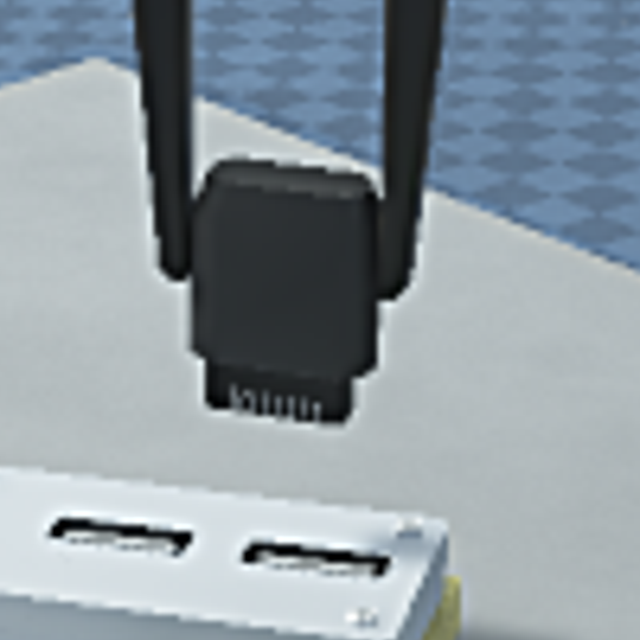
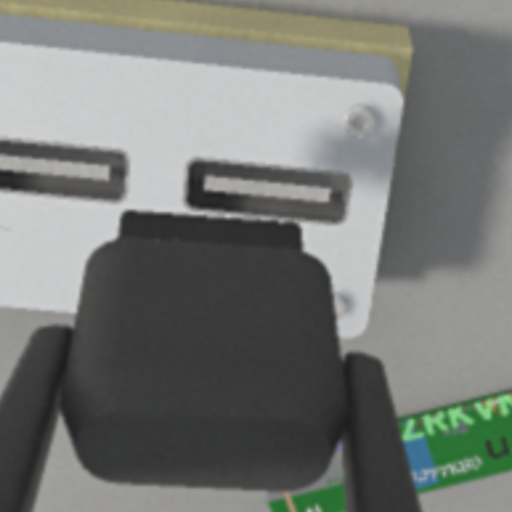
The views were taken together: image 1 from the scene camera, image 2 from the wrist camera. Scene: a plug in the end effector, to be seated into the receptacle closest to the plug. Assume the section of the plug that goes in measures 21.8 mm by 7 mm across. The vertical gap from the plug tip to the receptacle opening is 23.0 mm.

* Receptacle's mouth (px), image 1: (315, 559)
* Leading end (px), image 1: (278, 407)
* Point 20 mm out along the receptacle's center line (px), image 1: (317, 441)
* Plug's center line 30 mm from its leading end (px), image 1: (288, 228)
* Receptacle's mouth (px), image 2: (267, 191)
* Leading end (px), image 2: (210, 239)
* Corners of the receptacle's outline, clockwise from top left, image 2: (189, 159), (350, 175), (343, 223), (185, 207)
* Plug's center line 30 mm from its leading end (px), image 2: (206, 397)
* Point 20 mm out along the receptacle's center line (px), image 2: (264, 263)
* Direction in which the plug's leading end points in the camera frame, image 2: [-0.07, -0.47, 0.88]
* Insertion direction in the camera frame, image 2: [-0.03, -0.42, 0.91]
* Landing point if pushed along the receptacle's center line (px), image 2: (219, 159)
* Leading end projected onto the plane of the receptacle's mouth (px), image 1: (277, 541)
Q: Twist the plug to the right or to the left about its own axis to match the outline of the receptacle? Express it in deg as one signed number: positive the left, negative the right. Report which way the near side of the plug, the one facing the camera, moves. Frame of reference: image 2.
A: 0
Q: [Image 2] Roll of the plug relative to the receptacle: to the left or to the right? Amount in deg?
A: 0°
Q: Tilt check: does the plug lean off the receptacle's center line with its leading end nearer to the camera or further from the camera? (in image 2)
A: Nearer
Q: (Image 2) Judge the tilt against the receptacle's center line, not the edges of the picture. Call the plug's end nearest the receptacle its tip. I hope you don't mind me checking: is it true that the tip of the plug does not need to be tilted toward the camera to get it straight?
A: Yes
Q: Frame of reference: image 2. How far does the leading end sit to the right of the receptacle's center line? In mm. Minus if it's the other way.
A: -6.9
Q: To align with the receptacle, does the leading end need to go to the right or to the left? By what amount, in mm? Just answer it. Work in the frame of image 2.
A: Right, 6.9 mm
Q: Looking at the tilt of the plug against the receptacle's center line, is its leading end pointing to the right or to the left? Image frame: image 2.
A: Left
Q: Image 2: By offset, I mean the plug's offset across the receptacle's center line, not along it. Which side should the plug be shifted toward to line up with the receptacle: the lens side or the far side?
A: the far side
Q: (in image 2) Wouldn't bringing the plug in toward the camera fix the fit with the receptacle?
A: No
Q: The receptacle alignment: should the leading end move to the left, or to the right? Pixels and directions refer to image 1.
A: Right
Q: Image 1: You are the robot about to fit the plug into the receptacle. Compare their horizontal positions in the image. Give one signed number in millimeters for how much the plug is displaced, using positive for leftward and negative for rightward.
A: +5.8 mm
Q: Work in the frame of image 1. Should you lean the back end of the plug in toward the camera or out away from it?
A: away
